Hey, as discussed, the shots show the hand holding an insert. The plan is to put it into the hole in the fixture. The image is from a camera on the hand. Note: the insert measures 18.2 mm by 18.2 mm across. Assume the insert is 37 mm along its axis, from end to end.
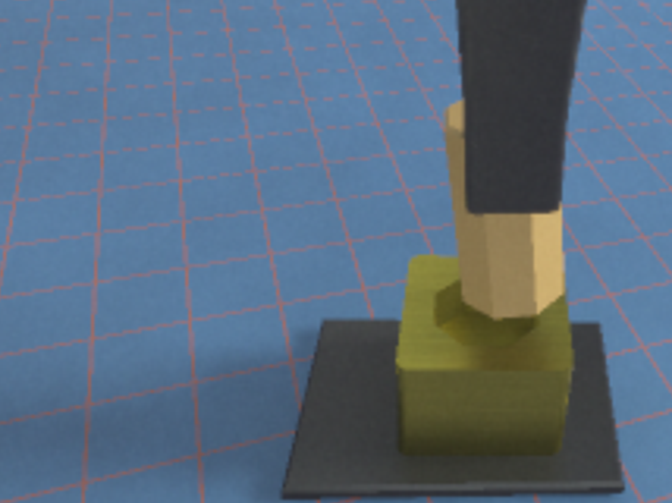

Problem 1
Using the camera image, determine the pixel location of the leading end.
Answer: (513, 287)

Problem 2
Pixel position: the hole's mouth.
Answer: (486, 308)

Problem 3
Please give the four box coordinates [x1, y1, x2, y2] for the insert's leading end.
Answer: [467, 258, 559, 318]

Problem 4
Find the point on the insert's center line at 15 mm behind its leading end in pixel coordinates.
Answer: (508, 220)

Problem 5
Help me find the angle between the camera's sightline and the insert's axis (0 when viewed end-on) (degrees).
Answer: 51°

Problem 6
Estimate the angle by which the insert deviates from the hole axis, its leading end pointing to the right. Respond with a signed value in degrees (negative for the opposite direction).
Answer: 7

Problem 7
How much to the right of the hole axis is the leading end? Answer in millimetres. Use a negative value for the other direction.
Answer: 5

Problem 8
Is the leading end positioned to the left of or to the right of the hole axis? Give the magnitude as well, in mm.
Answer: right, 5 mm

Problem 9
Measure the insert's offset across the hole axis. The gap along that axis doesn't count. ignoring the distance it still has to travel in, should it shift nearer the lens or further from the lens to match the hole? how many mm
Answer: further from the lens, 3 mm

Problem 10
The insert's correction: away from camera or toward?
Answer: Away from the camera.
